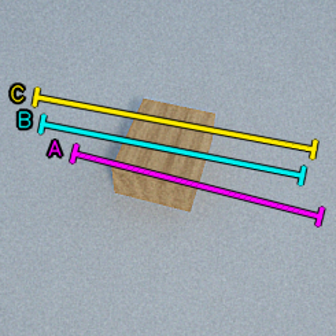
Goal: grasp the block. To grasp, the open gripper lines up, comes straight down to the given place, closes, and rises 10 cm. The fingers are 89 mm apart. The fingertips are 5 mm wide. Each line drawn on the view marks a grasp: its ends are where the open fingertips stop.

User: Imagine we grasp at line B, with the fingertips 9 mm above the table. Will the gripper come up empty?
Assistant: No.
